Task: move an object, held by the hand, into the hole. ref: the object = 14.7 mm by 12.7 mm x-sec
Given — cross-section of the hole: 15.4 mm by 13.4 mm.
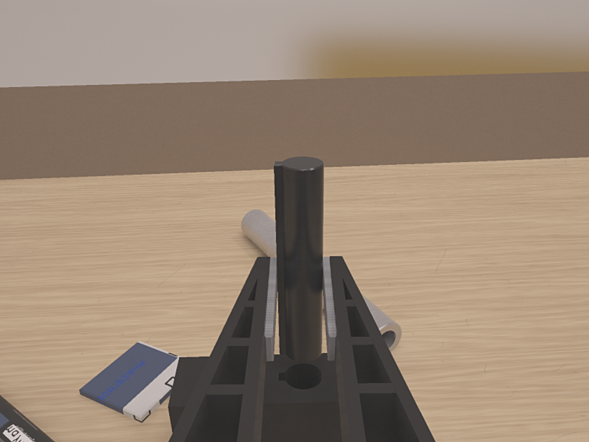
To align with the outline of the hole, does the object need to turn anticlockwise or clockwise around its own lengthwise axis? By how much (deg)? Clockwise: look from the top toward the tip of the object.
2° anticlockwise
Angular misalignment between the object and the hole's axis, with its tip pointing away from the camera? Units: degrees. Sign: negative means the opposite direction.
-3
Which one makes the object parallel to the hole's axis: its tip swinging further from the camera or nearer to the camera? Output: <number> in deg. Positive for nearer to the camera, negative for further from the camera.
-3
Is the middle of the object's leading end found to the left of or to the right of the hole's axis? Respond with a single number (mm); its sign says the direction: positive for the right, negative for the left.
0.1
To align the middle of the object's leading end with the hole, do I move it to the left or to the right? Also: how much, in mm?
0.1 mm left
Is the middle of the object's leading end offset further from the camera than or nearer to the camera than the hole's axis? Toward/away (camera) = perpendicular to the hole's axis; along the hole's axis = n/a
Further
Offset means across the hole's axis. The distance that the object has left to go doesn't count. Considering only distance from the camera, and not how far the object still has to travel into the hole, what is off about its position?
It is too far from the camera
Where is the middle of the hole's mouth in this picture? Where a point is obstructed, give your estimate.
[303, 375]
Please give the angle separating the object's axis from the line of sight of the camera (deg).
53
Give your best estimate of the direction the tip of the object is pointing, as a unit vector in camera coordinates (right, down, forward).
[0.01, 0.89, 0.45]
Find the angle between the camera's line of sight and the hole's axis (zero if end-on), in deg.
48
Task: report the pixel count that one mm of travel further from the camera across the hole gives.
1.9
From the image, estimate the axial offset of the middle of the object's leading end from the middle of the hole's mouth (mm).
9.9
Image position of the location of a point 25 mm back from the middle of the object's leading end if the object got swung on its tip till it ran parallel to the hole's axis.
[303, 291]
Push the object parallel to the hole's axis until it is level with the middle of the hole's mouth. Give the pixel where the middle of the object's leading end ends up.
[303, 373]
